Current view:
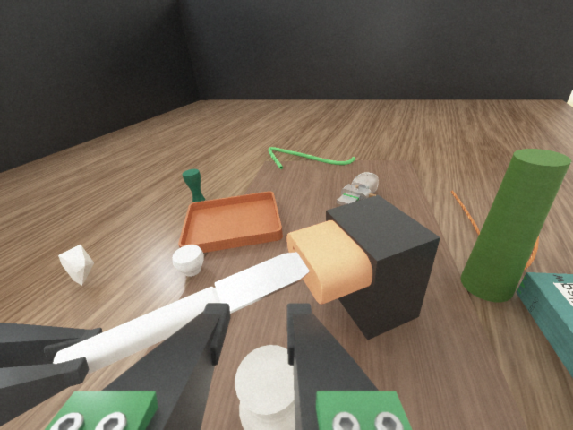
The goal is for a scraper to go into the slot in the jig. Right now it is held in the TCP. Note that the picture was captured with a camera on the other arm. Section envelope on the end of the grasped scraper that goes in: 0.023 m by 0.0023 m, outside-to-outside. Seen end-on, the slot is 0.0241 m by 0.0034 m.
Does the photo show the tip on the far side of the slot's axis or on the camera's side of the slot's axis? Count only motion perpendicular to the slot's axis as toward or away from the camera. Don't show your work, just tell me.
camera's side
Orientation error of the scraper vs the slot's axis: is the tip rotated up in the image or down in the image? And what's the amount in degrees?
up, 5 deg
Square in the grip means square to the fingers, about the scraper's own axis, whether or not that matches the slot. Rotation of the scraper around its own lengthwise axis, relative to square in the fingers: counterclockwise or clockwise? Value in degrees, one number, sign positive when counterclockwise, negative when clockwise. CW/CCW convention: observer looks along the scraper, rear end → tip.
-26
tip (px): [303, 261]
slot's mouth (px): [299, 257]
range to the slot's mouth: 19.5 cm
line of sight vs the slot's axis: 75 deg
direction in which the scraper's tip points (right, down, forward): [0.90, -0.35, 0.25]
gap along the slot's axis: 3 mm
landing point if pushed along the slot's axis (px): [307, 260]
